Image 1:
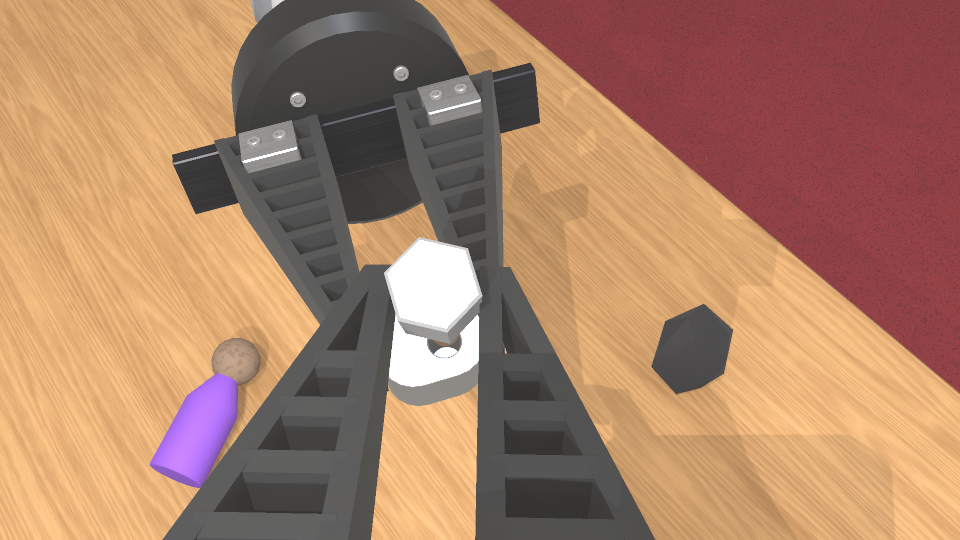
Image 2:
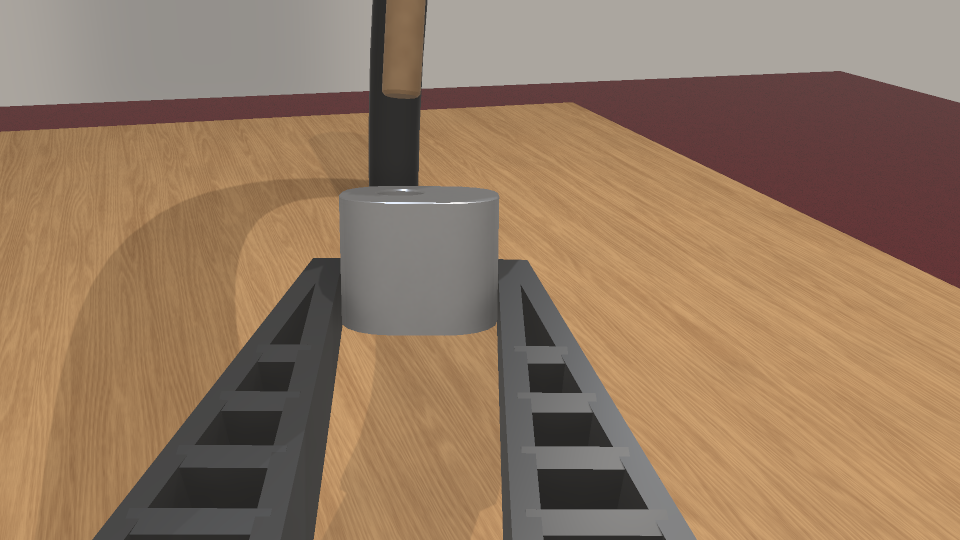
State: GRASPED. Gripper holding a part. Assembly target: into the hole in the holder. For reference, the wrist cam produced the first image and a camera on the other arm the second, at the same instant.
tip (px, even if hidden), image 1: (445, 332)
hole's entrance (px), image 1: (444, 341)
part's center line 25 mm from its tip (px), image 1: (441, 315)
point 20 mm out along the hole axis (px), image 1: (441, 314)
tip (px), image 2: (401, 96)
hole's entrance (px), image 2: (400, 192)
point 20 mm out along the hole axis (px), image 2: (399, 62)
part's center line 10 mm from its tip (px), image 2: (404, 32)
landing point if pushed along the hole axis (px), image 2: (401, 190)
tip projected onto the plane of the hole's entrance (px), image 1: (447, 351)

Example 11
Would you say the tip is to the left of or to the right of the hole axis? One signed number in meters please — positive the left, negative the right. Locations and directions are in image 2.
0.000

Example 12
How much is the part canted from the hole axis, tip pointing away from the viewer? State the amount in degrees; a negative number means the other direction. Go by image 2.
-9.5

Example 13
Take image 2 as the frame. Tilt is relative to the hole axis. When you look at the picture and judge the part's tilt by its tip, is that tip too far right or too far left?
The tip is too far left.

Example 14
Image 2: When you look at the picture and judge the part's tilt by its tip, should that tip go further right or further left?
The tip should go further right.

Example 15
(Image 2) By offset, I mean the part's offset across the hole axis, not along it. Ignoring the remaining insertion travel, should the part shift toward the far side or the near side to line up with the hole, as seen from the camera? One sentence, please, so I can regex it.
It should shift toward the near side.

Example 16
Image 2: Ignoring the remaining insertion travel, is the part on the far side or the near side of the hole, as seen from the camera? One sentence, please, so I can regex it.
It is on the far side.

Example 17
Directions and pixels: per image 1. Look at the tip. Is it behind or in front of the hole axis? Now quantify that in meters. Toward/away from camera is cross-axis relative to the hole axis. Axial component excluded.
0.002 m in front

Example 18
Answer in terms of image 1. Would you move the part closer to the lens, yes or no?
No

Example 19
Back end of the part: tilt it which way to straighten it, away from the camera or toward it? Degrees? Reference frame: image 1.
Away from the camera, 10.1°

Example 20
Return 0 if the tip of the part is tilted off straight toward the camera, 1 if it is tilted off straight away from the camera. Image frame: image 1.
1
